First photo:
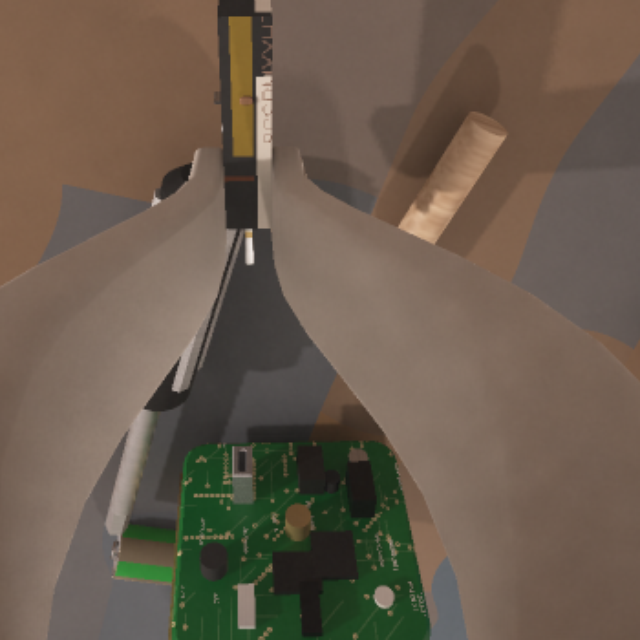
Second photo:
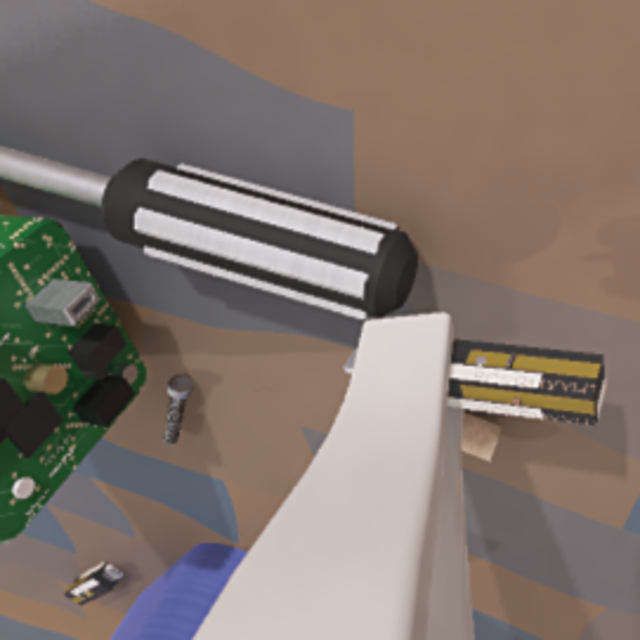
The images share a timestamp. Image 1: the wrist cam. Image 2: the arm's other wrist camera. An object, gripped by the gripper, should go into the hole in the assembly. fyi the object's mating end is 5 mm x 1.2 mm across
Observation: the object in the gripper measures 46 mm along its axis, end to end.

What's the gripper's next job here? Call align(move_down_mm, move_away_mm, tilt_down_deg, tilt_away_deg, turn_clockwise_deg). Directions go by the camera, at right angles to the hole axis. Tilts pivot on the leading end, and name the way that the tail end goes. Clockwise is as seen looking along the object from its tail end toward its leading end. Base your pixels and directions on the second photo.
align(-4.5, 1.4, 0, 0, 0)
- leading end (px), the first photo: [249, 256]
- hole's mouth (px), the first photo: [242, 460]
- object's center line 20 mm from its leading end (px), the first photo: [247, 160]
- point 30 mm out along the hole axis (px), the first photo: [240, 369]
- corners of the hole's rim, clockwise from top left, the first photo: [238, 450], [246, 449], [246, 470], [238, 470]
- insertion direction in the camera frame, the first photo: [0.00, 0.84, 0.55]
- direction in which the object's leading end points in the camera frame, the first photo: [0.01, 0.83, 0.55]
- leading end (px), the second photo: [349, 360]
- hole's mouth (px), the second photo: [83, 304]
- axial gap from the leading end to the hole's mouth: 63.5 mm
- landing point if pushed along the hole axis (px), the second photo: [73, 325]
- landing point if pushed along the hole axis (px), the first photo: [251, 476]
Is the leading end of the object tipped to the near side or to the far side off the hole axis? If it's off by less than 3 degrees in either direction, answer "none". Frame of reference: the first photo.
none
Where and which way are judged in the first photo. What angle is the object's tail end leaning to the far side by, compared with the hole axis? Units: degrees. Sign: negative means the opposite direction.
0
